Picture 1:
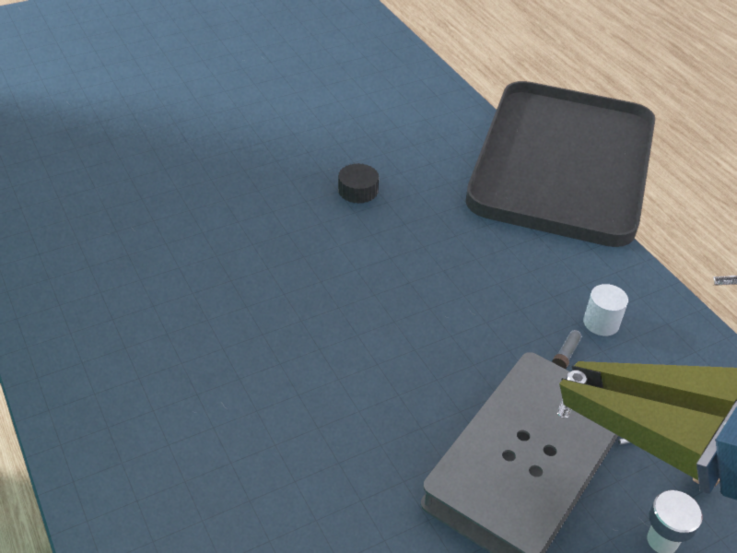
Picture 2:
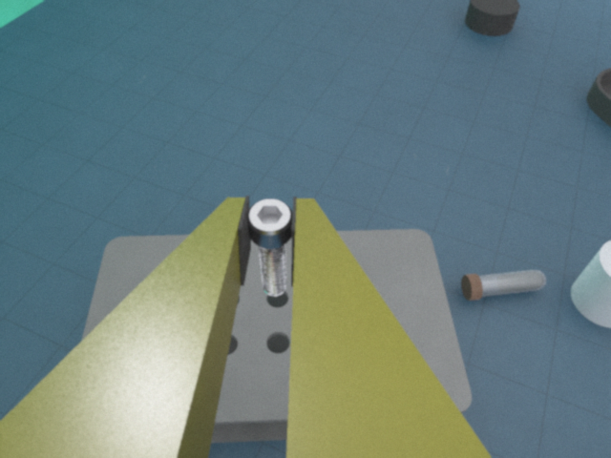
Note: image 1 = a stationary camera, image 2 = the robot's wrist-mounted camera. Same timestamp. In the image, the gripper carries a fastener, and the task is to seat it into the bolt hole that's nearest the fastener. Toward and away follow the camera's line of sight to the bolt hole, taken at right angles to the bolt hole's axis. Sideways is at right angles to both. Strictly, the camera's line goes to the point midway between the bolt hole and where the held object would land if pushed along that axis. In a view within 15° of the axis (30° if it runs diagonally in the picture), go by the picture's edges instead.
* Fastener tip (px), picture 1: [563, 413]
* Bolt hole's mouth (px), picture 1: [549, 450]
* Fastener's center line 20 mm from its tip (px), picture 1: [570, 394]
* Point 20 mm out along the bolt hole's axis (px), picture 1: [555, 433]
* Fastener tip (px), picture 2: [274, 286]
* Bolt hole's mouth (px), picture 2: [278, 342]
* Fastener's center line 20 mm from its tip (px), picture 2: [272, 252]
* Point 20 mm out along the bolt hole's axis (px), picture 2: [276, 317]
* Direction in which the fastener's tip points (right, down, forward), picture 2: [-0.01, 0.59, 0.81]
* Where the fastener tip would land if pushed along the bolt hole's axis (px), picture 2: [278, 345]
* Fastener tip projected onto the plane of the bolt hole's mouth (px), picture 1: [551, 451]
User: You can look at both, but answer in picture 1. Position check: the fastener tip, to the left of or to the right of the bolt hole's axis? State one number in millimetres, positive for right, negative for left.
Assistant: 1.1
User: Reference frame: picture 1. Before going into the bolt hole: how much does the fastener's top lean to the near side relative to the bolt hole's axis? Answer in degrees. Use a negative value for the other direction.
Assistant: 1
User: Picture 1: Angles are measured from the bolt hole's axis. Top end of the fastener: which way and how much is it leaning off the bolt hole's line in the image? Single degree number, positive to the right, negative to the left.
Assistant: 3°
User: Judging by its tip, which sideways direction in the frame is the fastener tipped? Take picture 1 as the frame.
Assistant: Left
